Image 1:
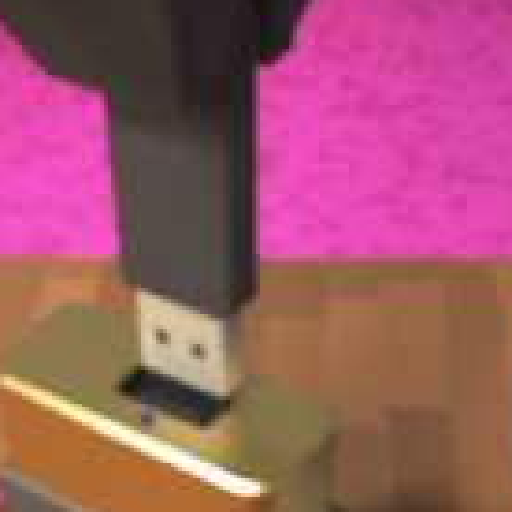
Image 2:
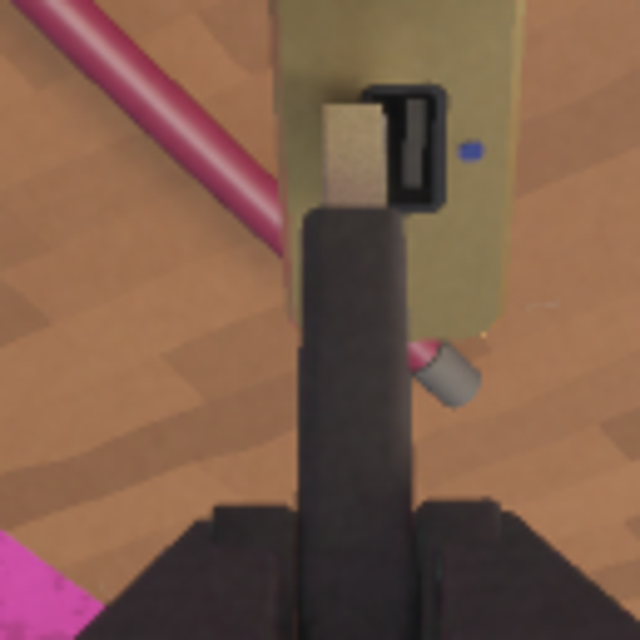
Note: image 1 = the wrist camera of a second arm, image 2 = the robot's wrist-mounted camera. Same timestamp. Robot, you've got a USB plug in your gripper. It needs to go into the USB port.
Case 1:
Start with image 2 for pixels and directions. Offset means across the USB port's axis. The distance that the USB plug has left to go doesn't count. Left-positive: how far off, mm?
3.8 mm

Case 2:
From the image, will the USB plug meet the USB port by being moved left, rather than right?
No
